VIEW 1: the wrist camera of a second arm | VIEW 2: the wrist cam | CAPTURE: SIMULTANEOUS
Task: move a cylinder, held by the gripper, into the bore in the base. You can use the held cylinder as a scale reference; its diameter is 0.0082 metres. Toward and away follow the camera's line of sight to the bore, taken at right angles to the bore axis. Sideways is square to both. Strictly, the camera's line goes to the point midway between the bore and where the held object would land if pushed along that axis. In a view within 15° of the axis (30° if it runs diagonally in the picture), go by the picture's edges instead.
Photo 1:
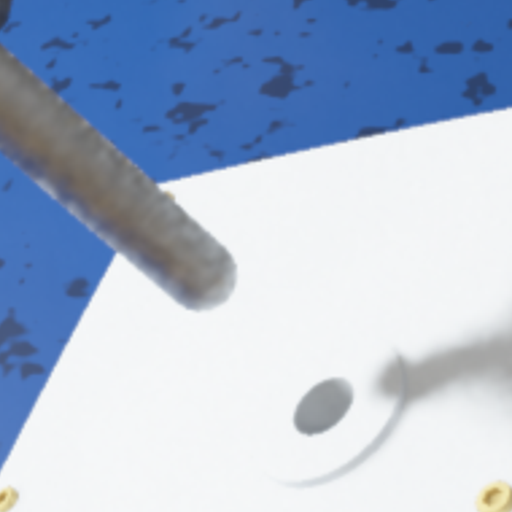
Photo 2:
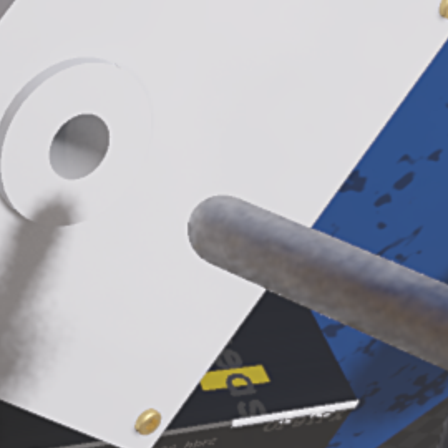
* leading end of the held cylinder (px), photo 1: (225, 296)
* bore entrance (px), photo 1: (323, 406)
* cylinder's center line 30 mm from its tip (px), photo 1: (28, 122)
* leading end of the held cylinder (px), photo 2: (197, 219)
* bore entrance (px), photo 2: (80, 147)
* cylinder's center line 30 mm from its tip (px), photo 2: (409, 311)
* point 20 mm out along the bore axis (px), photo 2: (190, 221)
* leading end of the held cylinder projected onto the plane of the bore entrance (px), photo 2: (86, 145)
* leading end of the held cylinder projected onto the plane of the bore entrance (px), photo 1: (320, 402)

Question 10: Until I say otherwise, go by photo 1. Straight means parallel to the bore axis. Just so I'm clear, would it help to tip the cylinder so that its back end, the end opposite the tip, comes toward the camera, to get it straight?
Yes

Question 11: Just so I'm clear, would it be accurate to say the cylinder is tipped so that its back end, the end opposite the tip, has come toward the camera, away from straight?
No

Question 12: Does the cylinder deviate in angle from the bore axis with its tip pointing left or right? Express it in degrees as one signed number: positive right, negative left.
6

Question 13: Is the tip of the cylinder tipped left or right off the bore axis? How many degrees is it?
right, 6 deg

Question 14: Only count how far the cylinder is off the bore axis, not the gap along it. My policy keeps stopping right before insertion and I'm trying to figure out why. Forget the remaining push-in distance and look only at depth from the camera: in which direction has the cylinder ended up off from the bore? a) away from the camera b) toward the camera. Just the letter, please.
a

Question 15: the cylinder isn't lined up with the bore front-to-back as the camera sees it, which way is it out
back, away from the camera
